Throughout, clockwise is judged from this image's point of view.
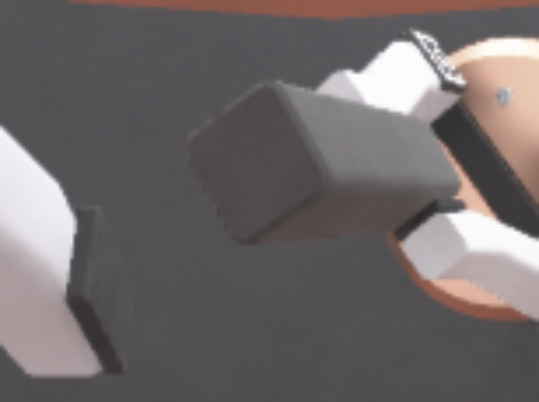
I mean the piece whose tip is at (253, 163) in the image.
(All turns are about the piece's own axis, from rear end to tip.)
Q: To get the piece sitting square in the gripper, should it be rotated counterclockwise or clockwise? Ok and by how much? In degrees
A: Counterclockwise, 6 degrees
